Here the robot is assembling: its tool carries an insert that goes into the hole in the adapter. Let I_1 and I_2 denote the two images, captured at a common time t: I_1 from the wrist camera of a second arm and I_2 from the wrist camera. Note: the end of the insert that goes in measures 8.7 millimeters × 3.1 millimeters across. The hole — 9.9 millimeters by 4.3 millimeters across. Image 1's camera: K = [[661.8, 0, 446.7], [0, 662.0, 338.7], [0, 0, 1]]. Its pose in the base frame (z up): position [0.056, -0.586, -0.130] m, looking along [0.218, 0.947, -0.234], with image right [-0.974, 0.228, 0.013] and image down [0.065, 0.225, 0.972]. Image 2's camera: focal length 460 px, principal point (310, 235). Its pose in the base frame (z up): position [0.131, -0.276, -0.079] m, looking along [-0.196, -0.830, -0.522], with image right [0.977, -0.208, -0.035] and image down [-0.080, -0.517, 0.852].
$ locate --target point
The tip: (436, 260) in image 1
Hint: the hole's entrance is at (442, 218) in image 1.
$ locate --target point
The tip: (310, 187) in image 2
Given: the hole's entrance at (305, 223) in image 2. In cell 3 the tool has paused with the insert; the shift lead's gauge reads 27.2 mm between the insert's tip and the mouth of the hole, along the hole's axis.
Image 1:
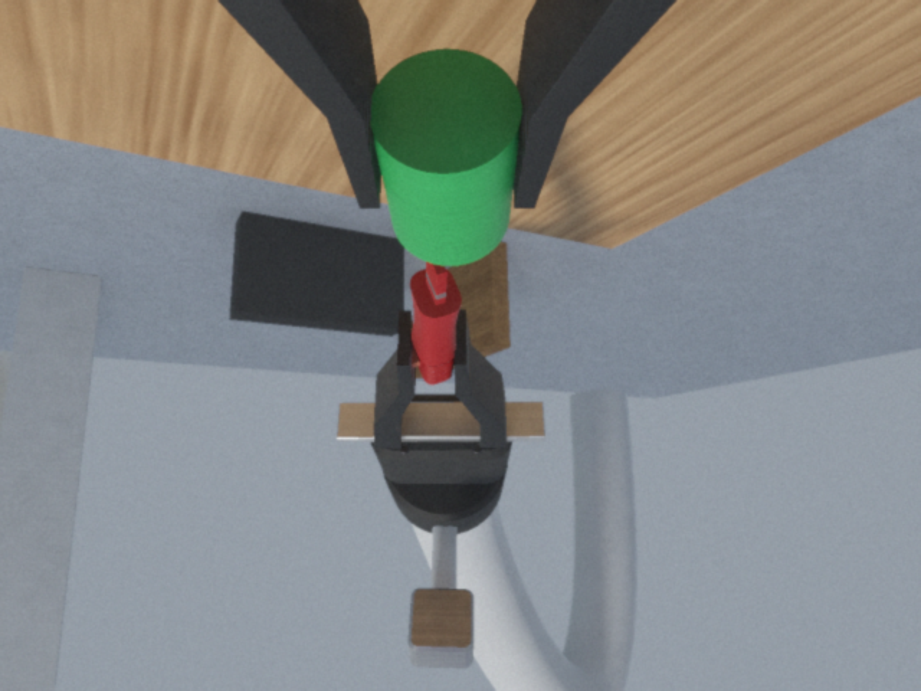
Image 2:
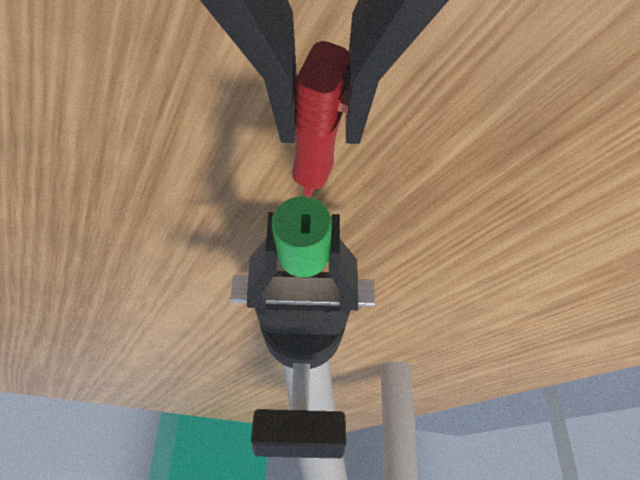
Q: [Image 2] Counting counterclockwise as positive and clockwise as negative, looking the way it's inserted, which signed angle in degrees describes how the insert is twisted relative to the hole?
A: -20.7°

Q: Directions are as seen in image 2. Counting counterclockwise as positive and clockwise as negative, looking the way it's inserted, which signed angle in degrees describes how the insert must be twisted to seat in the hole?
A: 20.7°

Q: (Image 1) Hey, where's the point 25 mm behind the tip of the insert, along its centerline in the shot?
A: (435, 304)

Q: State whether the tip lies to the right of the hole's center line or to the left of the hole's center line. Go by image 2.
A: right

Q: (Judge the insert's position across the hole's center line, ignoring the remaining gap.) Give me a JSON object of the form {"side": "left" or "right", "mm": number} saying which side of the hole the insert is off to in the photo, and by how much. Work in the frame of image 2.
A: {"side": "right", "mm": 2.9}

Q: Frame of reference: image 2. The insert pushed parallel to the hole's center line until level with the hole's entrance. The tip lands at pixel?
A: (311, 218)

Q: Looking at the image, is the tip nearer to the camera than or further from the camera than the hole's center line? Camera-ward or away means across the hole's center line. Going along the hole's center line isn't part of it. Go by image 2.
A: further

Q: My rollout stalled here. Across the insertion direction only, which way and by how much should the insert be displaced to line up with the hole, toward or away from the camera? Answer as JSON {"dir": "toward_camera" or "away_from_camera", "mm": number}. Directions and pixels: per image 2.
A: {"dir": "toward_camera", "mm": 2.4}

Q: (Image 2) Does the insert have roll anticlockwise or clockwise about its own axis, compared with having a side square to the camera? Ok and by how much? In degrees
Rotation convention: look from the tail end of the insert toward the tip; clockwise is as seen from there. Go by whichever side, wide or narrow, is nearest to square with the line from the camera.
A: 16.4° clockwise

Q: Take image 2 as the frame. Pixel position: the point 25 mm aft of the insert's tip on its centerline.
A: (314, 157)

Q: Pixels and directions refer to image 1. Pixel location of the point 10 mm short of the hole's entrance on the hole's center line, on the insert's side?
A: (444, 238)

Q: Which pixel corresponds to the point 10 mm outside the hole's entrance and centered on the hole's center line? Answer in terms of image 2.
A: (304, 213)

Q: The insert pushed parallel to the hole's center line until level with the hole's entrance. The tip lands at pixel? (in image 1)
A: (431, 208)

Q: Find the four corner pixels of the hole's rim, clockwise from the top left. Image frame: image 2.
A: (301, 213), (310, 213), (309, 233), (300, 233)

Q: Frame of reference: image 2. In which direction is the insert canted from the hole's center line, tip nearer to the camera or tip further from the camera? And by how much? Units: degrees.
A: 5.5° further

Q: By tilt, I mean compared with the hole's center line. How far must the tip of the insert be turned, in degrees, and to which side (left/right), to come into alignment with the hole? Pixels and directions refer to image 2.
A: 3.5 degrees, right

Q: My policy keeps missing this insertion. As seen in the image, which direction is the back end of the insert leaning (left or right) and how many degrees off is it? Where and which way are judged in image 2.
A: Right, 3.5 degrees

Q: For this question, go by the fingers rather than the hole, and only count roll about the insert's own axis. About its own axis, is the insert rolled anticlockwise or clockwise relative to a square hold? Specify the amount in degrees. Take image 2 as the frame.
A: 20.9° clockwise

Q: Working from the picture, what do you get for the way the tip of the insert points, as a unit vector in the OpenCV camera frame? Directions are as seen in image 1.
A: [0.03, -0.42, -0.90]
